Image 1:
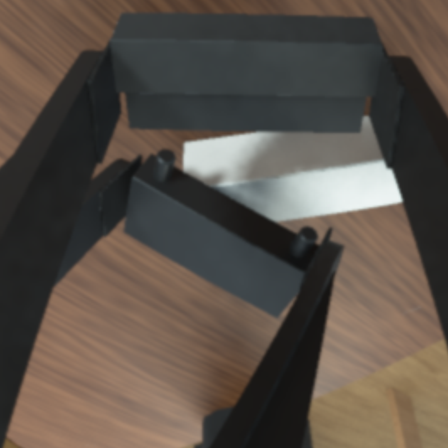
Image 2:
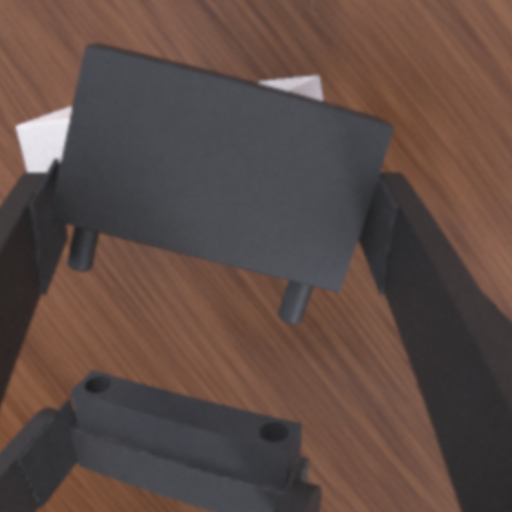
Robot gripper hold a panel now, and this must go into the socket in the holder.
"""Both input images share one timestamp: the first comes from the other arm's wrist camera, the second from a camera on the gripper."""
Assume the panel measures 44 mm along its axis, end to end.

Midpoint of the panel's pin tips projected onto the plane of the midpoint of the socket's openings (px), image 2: (193, 402)

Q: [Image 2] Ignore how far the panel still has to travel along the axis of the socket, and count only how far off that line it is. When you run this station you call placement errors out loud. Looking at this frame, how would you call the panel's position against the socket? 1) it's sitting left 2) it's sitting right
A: 2

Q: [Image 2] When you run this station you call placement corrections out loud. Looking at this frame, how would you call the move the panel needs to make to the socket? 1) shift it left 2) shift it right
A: 1
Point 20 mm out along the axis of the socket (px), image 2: (173, 332)
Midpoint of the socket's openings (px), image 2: (180, 408)
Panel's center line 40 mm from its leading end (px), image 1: (208, 259)
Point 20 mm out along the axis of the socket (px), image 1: (244, 181)

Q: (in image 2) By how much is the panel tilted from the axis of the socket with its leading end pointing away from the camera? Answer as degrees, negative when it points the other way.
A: -3.8

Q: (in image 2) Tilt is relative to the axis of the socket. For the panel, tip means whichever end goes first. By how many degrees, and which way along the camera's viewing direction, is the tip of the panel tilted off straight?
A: 3.8° toward the camera
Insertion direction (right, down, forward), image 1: [0.02, -0.82, -0.57]
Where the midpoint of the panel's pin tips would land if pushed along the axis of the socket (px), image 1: (237, 111)
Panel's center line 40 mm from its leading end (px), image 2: (236, 99)

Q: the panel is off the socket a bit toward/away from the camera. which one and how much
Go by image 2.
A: away, 1.6 mm
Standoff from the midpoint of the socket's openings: 27.7 mm
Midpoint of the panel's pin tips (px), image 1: (237, 194)
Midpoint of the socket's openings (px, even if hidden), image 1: (245, 119)

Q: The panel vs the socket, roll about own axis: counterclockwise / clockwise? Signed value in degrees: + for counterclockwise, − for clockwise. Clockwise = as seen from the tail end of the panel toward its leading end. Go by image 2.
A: 23.3

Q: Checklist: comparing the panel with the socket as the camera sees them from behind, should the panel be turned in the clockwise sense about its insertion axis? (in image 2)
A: Yes
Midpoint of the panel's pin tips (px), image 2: (184, 294)
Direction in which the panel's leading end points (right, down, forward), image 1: [0.25, -0.66, -0.71]

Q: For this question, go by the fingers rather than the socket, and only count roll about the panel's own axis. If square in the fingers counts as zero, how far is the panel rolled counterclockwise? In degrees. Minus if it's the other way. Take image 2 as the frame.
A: -1.2

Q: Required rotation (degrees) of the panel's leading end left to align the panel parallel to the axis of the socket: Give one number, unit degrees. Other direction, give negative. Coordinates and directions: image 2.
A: -17.6

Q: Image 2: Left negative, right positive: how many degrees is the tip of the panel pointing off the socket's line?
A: -17.6°
